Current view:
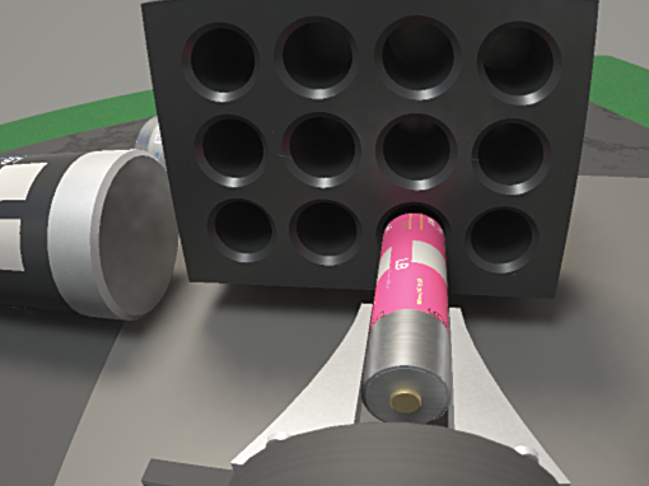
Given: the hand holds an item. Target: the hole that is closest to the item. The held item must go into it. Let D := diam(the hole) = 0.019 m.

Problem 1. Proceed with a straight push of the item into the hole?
Yes. It's lined up and straight, so slide it straight in.
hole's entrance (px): (413, 236)
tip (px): (413, 240)
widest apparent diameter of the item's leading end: 61 px
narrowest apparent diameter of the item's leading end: 53 px
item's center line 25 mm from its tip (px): (411, 287)
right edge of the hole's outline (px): (445, 237)
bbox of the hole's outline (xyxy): [382, 208, 445, 263]
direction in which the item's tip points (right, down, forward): [0.13, -0.58, 0.80]
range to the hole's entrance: 16.7 cm
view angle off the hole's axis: 28.9°
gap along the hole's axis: 2 mm
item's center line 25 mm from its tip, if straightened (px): (412, 287)
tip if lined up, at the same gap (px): (413, 239)
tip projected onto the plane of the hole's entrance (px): (414, 237)
